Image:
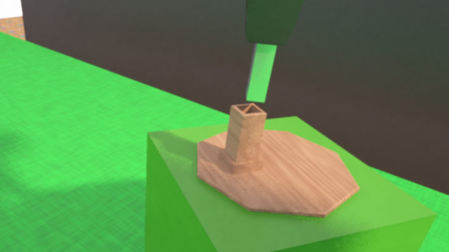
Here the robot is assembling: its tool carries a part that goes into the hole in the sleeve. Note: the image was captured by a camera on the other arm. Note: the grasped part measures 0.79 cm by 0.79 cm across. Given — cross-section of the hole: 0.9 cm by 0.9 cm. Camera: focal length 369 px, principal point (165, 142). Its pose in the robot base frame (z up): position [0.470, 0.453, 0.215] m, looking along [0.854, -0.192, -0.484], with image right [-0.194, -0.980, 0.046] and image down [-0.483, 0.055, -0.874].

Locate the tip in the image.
(254, 97)
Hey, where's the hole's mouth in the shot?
(248, 109)
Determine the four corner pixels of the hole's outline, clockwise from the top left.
(235, 106), (252, 104), (262, 112), (244, 113)
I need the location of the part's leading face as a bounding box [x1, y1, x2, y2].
[245, 93, 264, 102]
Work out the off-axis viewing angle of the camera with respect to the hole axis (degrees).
67°
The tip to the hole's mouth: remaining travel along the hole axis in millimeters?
4.7 mm
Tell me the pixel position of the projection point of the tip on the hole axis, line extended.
(250, 99)
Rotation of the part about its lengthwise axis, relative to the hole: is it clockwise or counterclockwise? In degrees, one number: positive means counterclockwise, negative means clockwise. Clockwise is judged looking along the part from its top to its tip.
-26
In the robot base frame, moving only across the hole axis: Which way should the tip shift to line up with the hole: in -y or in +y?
+y
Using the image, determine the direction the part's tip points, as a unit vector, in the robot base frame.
[0.05, 0.00, -1.00]
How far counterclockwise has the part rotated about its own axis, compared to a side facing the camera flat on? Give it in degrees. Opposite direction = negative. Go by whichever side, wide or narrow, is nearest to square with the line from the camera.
8
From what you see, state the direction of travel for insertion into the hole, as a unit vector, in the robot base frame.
[0.00, 0.00, -1.00]
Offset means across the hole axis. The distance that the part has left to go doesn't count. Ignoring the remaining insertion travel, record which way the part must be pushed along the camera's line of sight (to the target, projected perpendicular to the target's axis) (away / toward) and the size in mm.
Toward, 3.0 mm
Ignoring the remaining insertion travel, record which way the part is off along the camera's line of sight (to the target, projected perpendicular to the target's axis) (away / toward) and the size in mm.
Away, 3.0 mm
